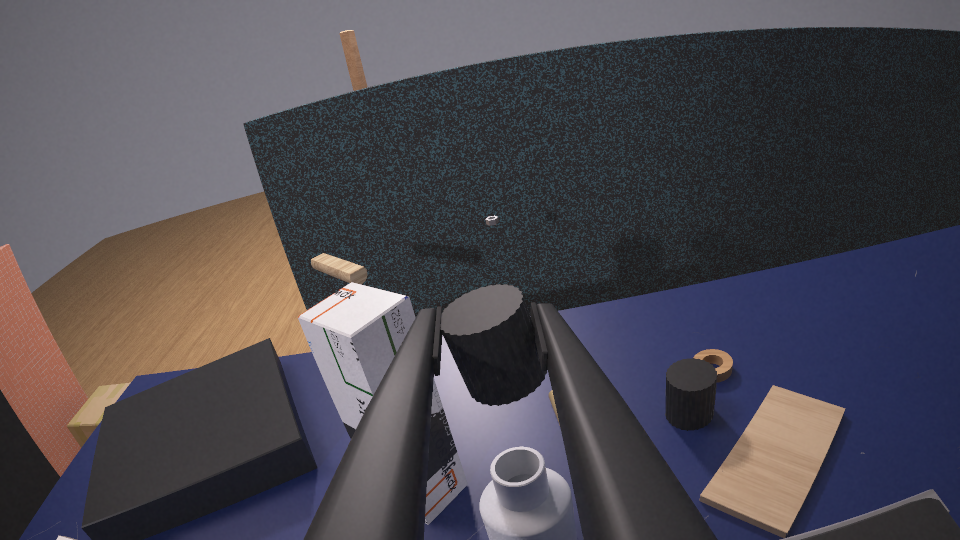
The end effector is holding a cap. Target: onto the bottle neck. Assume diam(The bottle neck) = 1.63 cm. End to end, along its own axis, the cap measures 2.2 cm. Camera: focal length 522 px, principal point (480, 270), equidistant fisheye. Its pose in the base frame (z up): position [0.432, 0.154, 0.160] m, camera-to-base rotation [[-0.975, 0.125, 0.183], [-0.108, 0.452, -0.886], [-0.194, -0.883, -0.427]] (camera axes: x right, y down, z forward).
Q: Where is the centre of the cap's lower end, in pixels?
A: (507, 377)
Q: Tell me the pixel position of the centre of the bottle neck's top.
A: (517, 465)
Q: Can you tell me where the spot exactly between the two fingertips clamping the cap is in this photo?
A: (486, 313)
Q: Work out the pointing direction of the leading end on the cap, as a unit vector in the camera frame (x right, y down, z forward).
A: [0.33, 0.85, 0.41]
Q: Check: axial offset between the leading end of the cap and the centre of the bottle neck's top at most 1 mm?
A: No
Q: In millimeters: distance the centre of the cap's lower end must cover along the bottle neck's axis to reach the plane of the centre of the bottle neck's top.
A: 32.1 mm
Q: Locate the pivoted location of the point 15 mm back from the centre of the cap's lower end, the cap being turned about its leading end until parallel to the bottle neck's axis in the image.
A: (497, 329)
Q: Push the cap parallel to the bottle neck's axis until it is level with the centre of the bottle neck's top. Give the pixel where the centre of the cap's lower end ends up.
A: (525, 460)
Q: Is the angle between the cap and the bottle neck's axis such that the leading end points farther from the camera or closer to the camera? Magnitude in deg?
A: 1° closer
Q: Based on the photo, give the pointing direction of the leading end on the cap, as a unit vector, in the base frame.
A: [-0.14, -0.01, -0.99]
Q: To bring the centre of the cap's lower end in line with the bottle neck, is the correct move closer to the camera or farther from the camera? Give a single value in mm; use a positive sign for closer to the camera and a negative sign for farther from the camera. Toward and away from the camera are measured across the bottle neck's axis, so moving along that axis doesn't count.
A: 1.5
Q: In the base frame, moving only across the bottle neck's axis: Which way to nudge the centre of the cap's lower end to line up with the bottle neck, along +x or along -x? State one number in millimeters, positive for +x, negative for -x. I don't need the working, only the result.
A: 2.3
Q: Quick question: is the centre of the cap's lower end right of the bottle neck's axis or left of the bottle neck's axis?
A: Right
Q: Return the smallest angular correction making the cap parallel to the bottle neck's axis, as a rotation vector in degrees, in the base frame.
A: [1, -8, 0]
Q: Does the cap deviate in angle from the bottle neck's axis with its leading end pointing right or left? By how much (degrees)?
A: 8° right
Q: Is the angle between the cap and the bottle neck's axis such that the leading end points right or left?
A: Right
